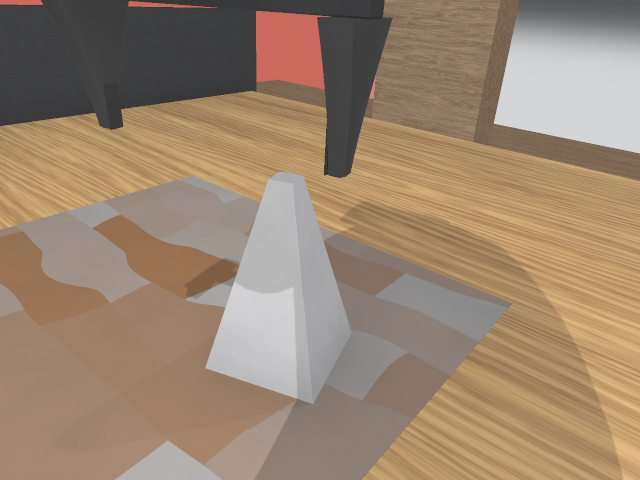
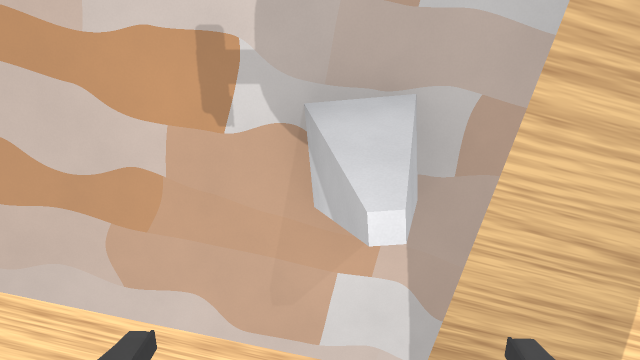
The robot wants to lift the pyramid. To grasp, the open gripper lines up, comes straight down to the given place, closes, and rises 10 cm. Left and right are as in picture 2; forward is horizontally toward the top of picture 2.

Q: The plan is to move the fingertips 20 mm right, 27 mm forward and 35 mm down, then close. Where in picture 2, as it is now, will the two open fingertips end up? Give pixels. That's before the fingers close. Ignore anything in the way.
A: [248, 203] and [533, 207]

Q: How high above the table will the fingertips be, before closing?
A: 74 mm

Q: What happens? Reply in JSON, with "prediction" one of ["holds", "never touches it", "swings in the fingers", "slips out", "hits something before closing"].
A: {"prediction": "holds"}
